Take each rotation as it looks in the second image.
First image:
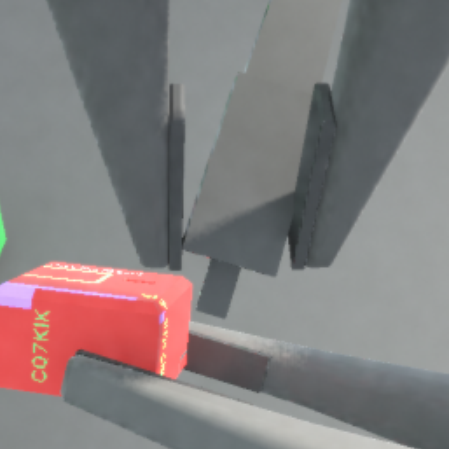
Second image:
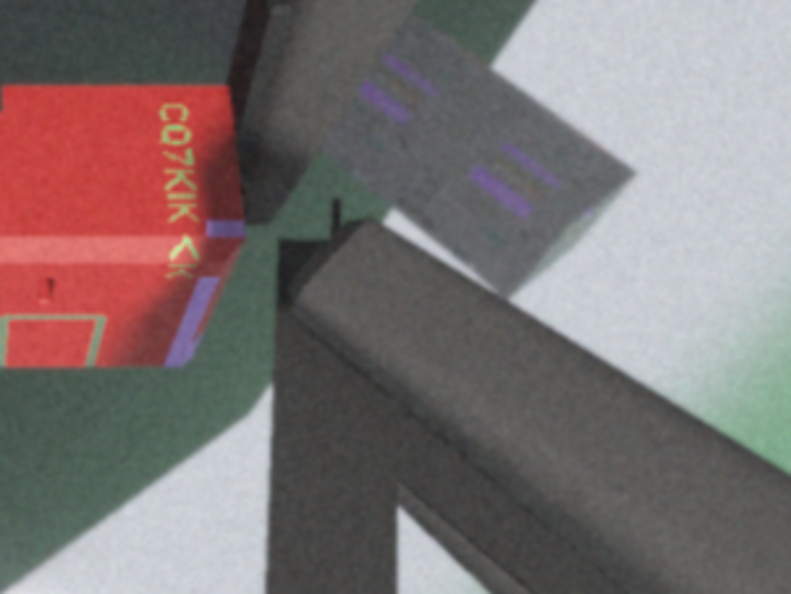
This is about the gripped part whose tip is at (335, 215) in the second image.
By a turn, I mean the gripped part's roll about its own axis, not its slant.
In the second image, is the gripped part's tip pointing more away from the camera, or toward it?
away
